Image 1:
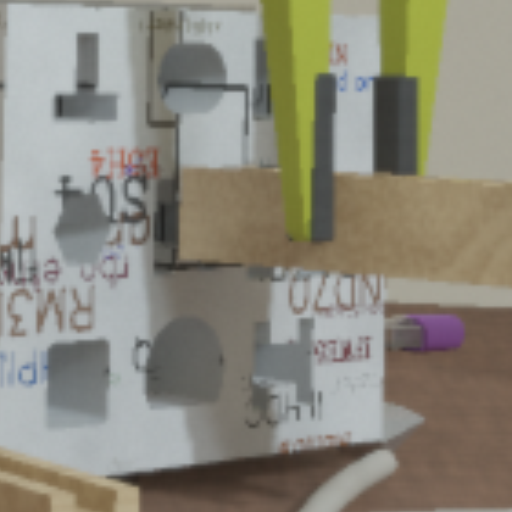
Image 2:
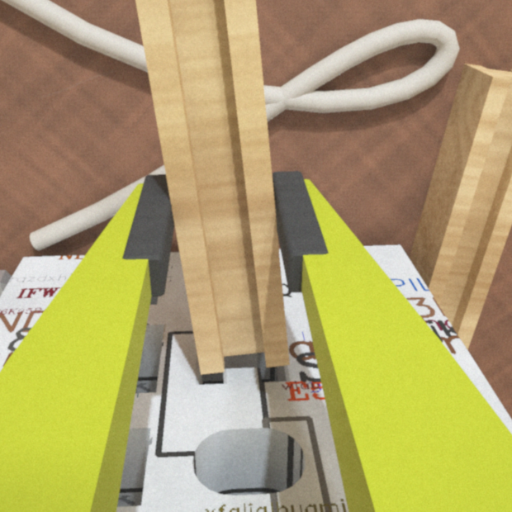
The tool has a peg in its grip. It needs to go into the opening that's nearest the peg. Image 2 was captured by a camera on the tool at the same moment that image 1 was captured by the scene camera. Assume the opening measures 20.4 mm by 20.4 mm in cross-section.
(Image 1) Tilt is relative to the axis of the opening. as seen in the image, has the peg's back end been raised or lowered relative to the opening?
it's been raised.
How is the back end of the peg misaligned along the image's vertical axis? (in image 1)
Tilted up
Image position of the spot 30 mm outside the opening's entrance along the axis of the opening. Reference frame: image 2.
[239, 245]
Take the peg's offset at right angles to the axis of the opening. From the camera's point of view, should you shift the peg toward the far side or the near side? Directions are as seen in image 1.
The far side
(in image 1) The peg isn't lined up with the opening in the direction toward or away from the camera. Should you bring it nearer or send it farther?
Farther
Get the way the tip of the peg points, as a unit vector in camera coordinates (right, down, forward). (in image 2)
[0.11, 0.90, 0.41]
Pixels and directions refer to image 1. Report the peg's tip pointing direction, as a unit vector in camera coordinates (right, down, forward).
[-0.71, 0.02, 0.70]
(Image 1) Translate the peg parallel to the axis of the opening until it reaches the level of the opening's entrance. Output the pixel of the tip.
[187, 209]
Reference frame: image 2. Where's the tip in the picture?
[243, 341]
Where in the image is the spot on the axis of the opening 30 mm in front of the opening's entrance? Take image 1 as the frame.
[291, 237]
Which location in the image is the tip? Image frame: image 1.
[208, 211]
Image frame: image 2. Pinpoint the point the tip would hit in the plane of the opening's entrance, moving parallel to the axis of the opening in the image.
[243, 362]
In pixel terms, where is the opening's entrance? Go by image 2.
[240, 352]
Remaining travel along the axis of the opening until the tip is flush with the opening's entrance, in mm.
6.2 mm
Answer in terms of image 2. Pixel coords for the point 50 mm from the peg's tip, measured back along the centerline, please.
[217, 143]
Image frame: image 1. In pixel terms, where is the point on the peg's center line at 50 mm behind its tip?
[402, 225]
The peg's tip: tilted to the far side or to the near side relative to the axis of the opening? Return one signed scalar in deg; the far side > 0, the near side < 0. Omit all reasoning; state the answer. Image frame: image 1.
-5
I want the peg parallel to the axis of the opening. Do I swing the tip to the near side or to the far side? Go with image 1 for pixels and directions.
far side
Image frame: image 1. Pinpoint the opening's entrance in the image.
[188, 225]
